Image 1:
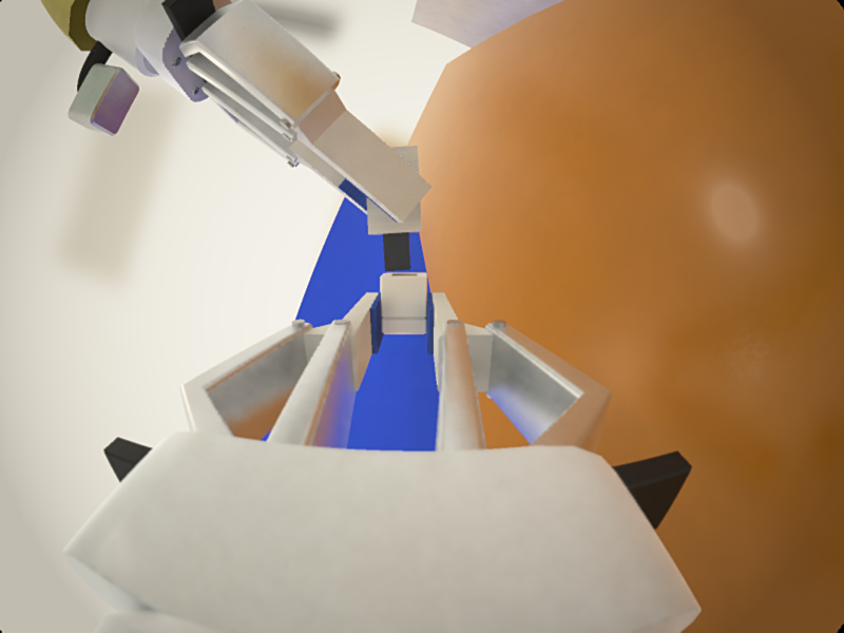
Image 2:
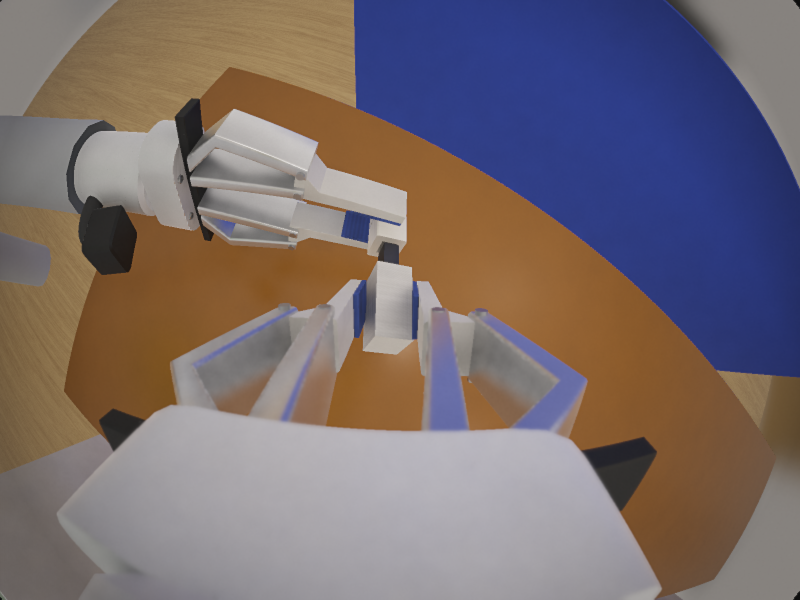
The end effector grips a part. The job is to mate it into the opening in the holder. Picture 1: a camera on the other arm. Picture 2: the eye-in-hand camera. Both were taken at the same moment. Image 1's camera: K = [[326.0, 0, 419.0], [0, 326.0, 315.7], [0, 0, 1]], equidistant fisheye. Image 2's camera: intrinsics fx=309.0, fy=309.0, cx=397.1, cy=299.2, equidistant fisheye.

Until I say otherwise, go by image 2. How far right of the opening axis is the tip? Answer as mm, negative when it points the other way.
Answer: +1
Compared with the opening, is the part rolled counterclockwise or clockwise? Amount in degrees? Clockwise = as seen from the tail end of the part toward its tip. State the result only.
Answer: Counterclockwise, 1 degree
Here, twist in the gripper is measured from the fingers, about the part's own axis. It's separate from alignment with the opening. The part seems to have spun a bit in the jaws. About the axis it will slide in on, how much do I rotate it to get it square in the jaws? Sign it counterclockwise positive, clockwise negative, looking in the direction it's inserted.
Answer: 19°
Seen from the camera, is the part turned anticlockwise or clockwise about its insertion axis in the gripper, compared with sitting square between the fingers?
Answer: Clockwise
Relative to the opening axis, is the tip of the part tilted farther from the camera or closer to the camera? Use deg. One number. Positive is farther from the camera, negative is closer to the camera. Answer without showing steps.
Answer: +3
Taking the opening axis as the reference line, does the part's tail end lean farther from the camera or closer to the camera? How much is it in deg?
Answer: Closer, 3 degrees
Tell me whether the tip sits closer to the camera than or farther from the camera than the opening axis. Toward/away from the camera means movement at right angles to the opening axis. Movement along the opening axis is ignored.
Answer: Closer
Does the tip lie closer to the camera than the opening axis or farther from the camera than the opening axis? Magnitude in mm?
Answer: Closer, 3 mm
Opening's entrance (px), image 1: [404, 274]
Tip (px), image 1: [398, 269]
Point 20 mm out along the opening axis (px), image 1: [404, 233]
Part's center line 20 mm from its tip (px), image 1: [395, 228]
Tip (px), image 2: [388, 249]
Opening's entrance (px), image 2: [386, 248]
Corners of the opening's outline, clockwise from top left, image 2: [382, 241], [396, 244], [389, 255], [376, 252]
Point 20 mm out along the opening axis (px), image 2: [385, 278]
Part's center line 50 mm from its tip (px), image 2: [387, 331]
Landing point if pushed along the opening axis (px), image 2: [388, 245]
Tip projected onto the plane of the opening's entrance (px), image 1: [398, 274]
